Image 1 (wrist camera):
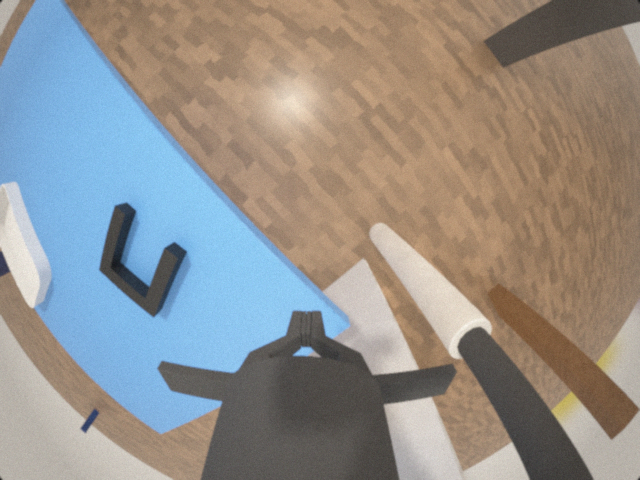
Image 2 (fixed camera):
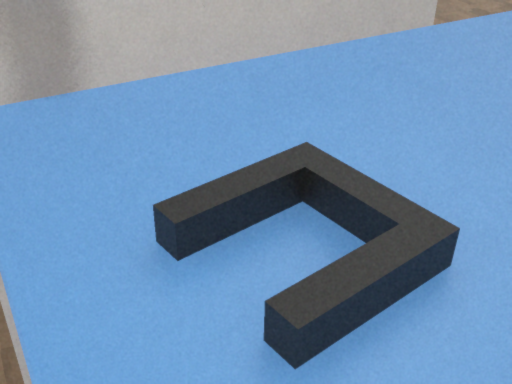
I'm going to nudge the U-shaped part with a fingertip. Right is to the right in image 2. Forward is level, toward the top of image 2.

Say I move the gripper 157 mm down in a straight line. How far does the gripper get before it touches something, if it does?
All the way
